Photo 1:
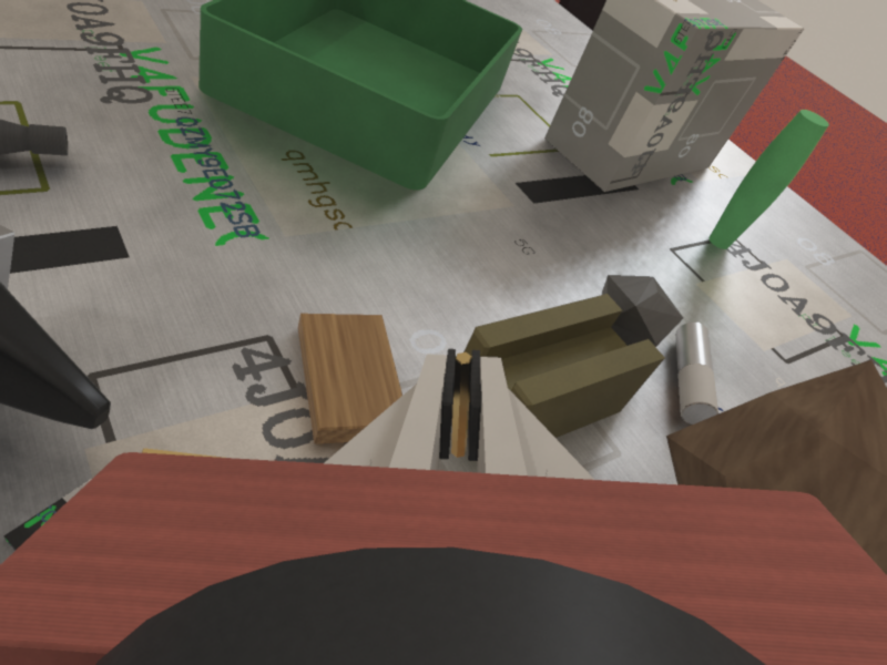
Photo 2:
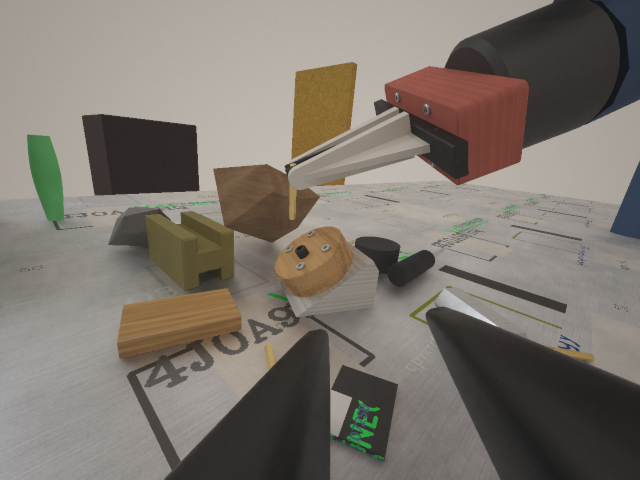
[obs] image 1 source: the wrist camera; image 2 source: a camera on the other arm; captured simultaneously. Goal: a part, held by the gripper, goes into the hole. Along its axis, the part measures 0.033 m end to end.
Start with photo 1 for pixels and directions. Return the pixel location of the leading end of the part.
(458, 452)

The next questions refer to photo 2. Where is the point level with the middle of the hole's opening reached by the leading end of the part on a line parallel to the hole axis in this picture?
(307, 242)

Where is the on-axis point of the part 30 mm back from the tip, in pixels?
(293, 169)

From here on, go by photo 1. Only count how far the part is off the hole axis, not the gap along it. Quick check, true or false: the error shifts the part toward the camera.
True

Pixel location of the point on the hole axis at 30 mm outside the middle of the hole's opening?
(460, 399)

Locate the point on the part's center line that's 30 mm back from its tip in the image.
(463, 365)

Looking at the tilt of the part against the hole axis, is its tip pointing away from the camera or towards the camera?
Away

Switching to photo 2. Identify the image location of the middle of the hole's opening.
(299, 248)

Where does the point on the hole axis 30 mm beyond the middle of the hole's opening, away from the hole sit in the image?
(272, 208)

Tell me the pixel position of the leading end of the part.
(292, 218)

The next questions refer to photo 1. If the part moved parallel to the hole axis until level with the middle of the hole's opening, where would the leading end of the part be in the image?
(445, 519)

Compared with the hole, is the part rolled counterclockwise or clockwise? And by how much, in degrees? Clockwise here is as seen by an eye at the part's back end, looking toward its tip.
Hard to tell from this view: probably between 18° clockwise and 16° counterclockwise. A closer look or another angle would help.

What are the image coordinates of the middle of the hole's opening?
(438, 507)

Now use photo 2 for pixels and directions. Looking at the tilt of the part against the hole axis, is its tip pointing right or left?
Left

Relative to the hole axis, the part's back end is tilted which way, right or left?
Right
